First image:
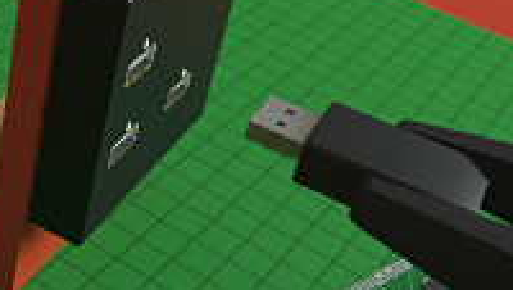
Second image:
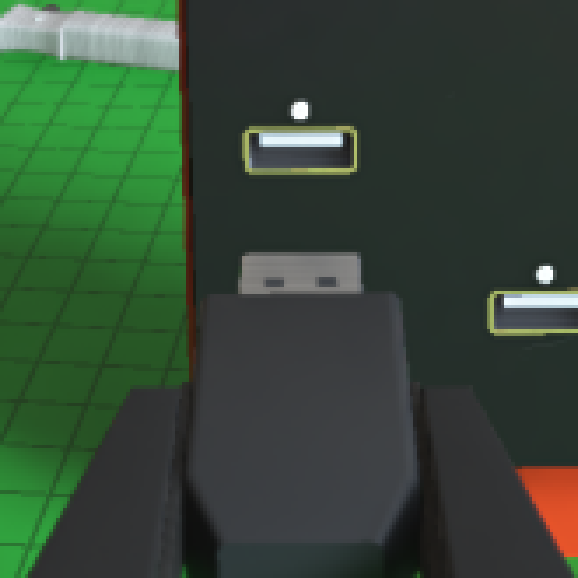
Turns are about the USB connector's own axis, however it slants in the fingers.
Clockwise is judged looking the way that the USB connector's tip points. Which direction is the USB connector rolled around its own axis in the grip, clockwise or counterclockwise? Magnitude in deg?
counterclockwise, 1°
